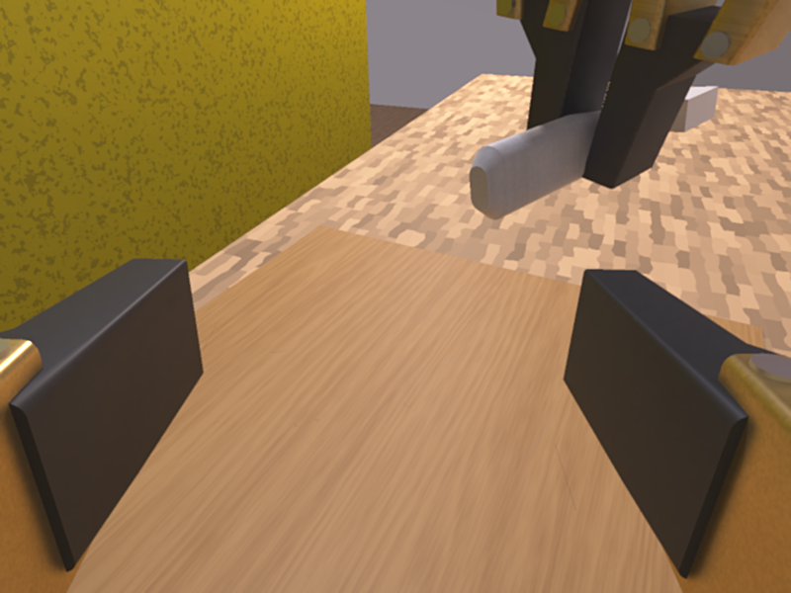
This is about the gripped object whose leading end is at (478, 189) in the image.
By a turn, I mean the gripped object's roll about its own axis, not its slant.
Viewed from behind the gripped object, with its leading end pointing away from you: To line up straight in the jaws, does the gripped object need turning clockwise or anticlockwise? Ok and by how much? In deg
16 degrees anticlockwise
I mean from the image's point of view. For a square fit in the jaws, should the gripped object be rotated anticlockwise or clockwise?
Clockwise
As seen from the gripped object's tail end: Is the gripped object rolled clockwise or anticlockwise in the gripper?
Clockwise
